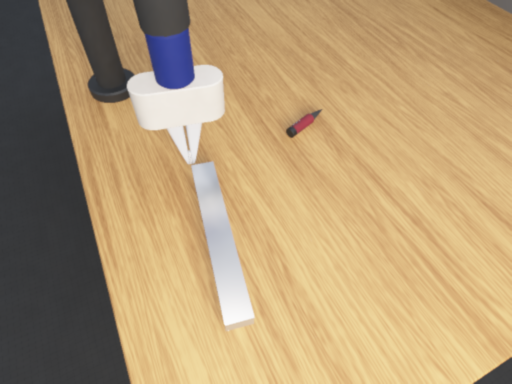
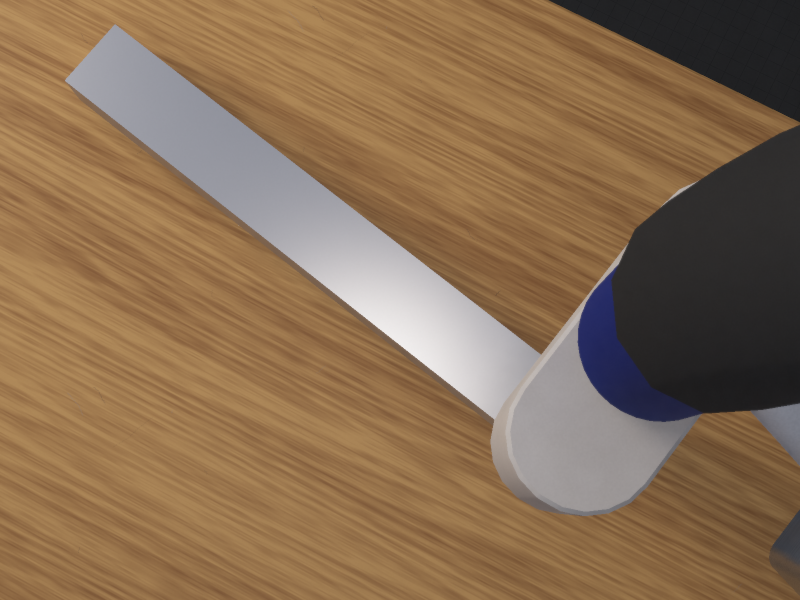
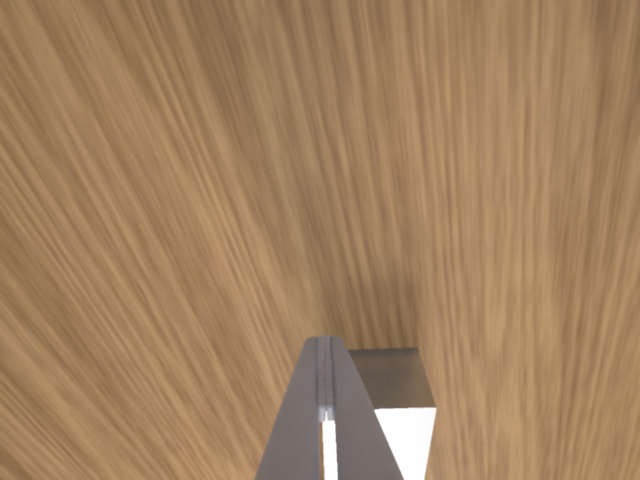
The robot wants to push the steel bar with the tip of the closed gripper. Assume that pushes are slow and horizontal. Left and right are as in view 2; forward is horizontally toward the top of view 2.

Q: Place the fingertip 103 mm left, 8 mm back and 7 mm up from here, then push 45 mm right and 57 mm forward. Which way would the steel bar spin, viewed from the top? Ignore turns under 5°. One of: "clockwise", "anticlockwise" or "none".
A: anticlockwise
